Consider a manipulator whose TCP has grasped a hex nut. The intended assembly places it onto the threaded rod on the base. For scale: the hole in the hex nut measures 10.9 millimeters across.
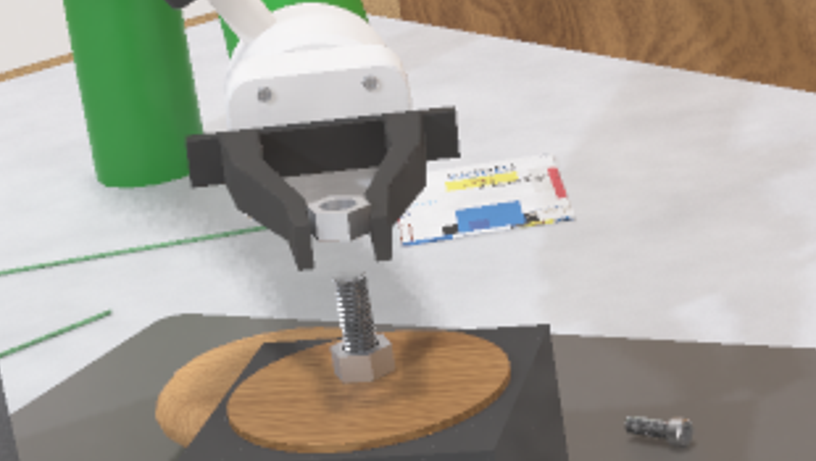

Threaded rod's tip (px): [348, 274]
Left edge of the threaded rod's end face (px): [332, 277]
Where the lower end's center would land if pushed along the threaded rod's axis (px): [348, 278]
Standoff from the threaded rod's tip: 13.9 mm
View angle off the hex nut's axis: 72 degrees
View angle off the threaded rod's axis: 71 degrees
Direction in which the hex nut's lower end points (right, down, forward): [0.07, 0.95, 0.30]
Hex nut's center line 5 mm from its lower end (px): [339, 216]
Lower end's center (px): [341, 233]

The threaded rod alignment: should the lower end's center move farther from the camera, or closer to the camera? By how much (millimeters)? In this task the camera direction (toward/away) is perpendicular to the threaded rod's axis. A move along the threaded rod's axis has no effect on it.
Can't tell exactly from this view: probably between 5.0 mm closer and 5.0 mm farther. A closer look or another angle would help.
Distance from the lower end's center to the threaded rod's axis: 3.4 mm
